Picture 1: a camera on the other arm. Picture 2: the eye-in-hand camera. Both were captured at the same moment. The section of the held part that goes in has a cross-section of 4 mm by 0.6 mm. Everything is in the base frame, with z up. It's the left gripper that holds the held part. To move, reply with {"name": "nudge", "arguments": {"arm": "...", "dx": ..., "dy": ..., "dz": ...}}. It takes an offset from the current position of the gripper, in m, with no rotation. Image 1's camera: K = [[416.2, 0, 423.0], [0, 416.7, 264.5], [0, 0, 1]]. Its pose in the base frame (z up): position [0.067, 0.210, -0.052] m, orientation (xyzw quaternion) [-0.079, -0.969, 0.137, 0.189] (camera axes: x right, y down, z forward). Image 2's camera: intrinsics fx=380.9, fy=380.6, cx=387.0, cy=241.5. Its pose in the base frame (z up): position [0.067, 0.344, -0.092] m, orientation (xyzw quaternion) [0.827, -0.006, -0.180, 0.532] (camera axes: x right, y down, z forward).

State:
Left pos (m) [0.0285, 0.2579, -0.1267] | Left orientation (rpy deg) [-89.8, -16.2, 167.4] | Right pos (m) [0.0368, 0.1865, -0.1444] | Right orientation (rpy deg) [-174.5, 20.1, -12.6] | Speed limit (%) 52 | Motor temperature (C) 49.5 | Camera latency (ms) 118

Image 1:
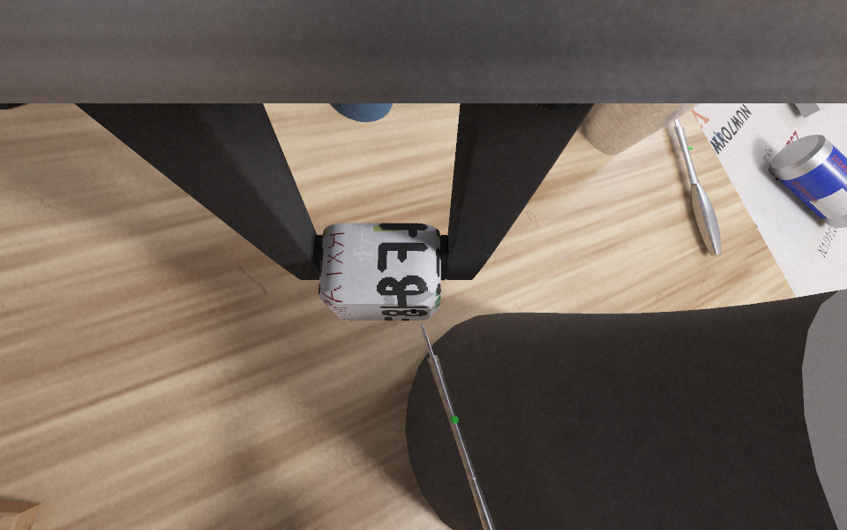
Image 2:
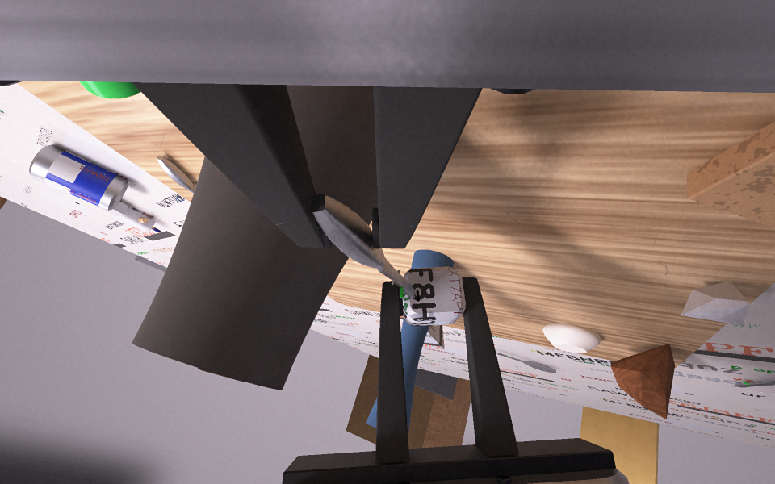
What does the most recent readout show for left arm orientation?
[-89.8, -16.2, 167.4]
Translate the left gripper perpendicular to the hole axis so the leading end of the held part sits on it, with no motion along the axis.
{"name": "nudge", "arguments": {"arm": "left", "dx": 0.0015, "dy": -0.0003, "dz": -0.0006}}
